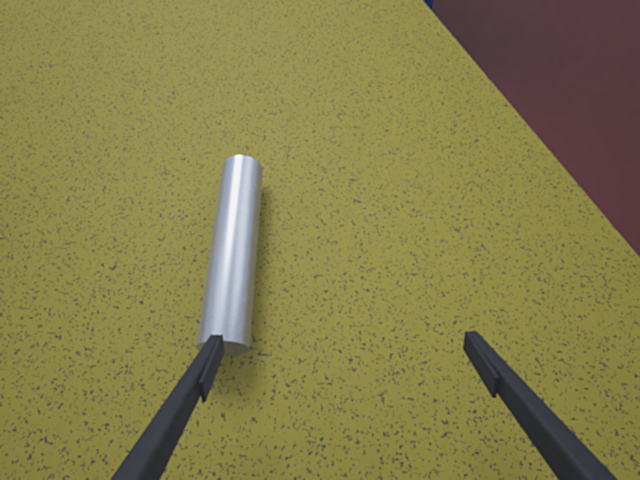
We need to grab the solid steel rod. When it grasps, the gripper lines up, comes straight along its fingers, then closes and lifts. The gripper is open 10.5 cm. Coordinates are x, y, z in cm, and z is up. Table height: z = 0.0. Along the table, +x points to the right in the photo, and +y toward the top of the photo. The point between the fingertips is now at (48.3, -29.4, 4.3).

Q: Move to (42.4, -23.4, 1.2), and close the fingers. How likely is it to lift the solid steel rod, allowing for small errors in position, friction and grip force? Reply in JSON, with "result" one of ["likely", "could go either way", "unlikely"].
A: {"result": "likely"}

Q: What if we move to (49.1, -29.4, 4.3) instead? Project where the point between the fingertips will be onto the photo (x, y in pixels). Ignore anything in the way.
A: (361, 341)

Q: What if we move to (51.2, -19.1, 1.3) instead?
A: (380, 196)

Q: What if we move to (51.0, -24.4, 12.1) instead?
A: (428, 122)

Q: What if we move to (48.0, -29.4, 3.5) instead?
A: (335, 347)

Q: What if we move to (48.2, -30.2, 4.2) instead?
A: (342, 360)

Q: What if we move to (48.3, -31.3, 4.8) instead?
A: (345, 383)
